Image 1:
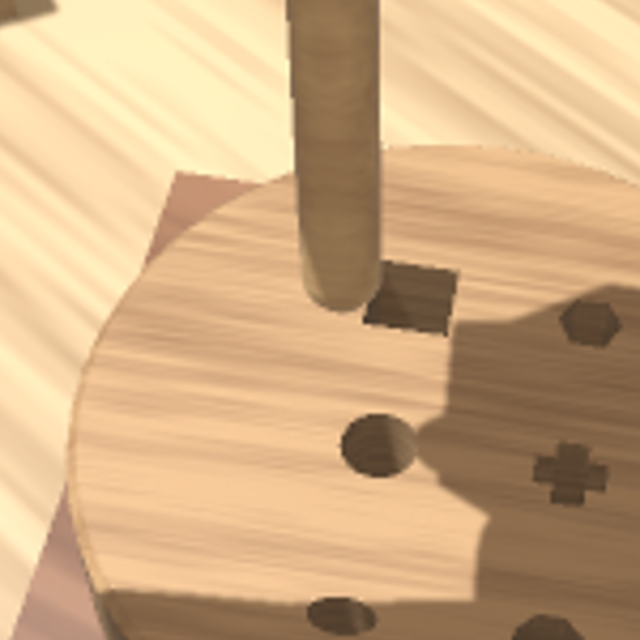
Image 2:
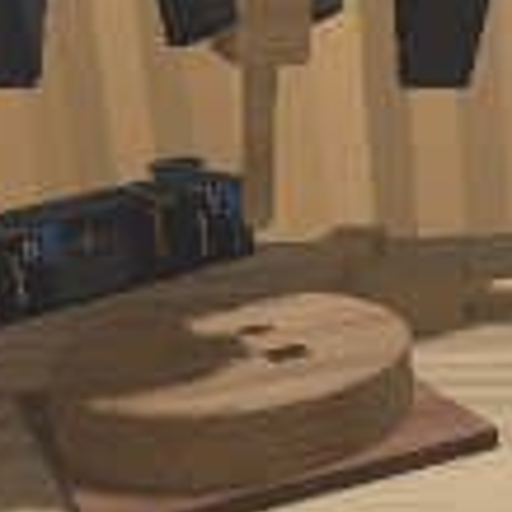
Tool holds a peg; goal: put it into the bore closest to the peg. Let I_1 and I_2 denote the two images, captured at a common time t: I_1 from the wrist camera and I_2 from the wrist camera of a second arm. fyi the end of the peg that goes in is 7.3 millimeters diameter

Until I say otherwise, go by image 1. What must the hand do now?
Swing the peg's tail end 11° to the near side, pivoting on its tip. Move the peg 3.4 mm right. Then slide it straight in.
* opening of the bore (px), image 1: (379, 445)
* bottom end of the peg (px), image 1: (342, 302)
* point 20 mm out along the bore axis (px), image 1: (380, 324)
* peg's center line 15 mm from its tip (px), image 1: (338, 168)
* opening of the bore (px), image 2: (254, 330)
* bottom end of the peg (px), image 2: (257, 229)
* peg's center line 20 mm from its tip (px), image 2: (258, 144)
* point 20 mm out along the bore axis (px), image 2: (245, 245)
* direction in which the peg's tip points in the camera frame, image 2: [-0.04, 0.89, 0.45]
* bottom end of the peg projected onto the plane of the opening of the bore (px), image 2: (268, 326)
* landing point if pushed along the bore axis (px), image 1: (345, 444)
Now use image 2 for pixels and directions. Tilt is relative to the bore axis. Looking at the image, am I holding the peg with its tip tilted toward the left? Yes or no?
Yes
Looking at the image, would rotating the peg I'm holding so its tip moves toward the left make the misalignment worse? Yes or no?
Yes
